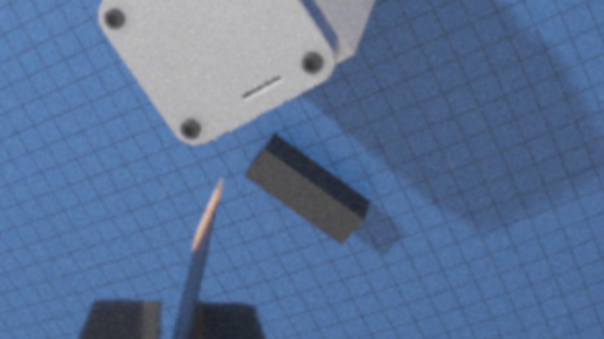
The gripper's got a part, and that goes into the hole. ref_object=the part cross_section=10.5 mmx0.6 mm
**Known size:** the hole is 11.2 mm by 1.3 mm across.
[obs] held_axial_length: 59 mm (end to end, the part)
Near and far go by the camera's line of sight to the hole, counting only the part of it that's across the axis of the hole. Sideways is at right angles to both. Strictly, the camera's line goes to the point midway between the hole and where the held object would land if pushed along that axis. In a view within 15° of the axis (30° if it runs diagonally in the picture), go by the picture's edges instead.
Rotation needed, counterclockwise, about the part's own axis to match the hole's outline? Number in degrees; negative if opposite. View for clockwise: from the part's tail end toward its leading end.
-35

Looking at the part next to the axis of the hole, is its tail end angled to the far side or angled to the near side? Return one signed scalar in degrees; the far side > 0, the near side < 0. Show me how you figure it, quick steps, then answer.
If it were straight, the part would be seen about 35° from end-on
It's seen about 22° from end-on
Its tail end leans 35 - 22 = 13° to the near side, so its leading end points to the far side
So: -13

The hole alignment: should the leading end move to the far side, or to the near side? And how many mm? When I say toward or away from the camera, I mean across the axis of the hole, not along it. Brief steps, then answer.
Leading end at (210, 204), hole at (261, 87)
Gap along the axis ≈ 66.0 mm
Pushed straight in, it lands at (290, 65)
Its miss has a component of 34.0 px to the near side
Scale that way ≈ 3.73 px/mm
Offset = 34.0 / 3.73 = 9.1 mm
So: 9.1 mm to the far side

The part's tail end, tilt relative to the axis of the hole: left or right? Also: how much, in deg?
6° right

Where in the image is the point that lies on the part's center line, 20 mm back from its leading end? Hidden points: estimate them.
(199, 251)

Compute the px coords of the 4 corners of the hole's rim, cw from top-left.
(241, 95), (278, 75), (281, 79), (244, 100)

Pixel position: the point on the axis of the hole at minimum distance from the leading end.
(172, 229)
